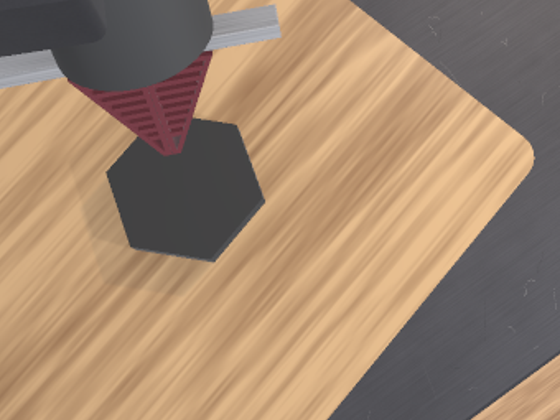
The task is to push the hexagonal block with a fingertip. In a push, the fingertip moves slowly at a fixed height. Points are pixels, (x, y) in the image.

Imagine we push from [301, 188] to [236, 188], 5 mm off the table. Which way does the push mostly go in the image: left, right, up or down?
left

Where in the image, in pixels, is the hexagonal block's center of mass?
[186, 187]

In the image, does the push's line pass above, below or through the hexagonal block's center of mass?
Through it

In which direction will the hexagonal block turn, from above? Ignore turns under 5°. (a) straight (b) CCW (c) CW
a
